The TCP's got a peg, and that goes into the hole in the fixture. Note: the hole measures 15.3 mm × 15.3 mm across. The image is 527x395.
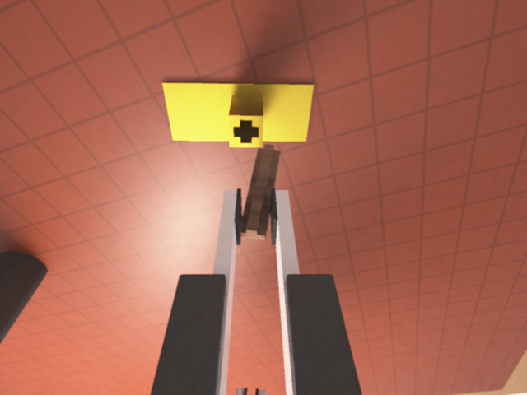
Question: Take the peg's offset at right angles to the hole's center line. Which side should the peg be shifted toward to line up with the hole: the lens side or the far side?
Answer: the lens side

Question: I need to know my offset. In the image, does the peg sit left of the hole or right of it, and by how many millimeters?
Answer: Right of it, 13.8 mm

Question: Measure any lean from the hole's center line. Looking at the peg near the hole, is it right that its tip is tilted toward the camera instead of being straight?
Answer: Yes

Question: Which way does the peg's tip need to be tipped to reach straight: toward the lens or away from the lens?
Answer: Away from the lens, by 18°.

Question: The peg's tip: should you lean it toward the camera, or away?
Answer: away

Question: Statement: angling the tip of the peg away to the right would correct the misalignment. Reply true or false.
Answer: false

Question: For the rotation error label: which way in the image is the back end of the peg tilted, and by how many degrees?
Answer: Left, 10°
